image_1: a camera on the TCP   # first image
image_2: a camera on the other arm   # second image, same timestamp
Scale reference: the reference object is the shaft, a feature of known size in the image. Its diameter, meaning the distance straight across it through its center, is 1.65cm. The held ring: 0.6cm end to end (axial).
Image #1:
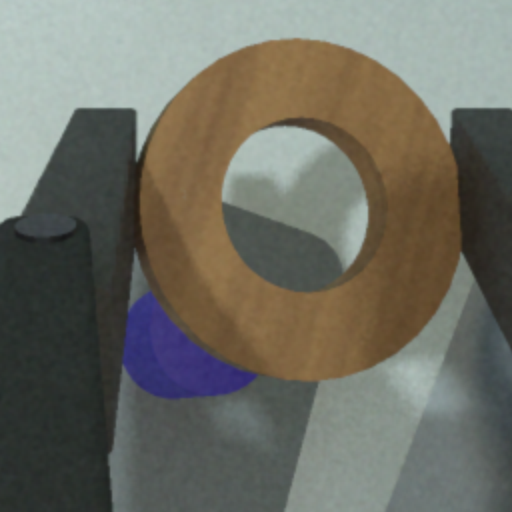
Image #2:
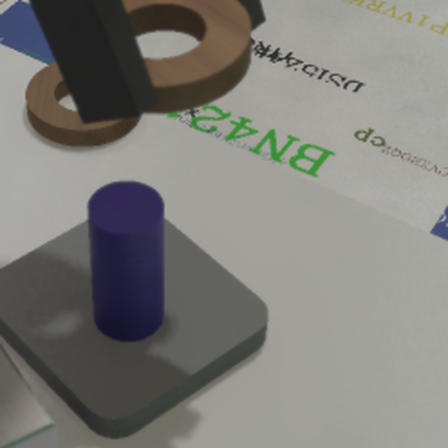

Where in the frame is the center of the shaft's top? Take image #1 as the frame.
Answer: [213, 328]
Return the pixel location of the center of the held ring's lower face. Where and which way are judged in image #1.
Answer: [289, 208]
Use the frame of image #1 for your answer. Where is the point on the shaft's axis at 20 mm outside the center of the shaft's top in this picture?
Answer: [243, 317]
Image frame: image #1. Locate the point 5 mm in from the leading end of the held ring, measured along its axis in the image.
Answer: [301, 204]
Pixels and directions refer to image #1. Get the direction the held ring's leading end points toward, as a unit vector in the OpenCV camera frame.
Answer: [-0.19, 0.30, 0.94]
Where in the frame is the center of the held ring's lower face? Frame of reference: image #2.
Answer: [162, 58]
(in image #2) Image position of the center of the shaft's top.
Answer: [125, 206]
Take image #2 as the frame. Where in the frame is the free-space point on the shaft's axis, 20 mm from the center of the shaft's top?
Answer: [123, 135]
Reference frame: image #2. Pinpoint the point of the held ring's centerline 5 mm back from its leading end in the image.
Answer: [160, 36]
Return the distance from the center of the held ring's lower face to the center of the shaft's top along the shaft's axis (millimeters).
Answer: 43.4 mm
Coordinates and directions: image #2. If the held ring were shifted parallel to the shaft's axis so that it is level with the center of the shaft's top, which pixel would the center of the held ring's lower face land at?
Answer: [161, 223]
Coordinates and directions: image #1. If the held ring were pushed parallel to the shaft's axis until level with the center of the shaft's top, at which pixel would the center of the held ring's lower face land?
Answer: [213, 255]
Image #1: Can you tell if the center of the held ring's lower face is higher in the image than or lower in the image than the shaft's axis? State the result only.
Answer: higher
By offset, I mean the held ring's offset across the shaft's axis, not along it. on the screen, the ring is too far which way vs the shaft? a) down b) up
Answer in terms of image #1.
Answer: b
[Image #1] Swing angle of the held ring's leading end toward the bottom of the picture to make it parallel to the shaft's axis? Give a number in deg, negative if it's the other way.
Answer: 3
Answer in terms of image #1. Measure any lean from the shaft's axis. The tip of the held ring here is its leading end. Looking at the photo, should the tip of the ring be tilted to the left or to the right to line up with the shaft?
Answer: To the right.
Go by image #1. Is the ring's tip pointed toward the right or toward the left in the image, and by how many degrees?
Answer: Toward the left, 2°
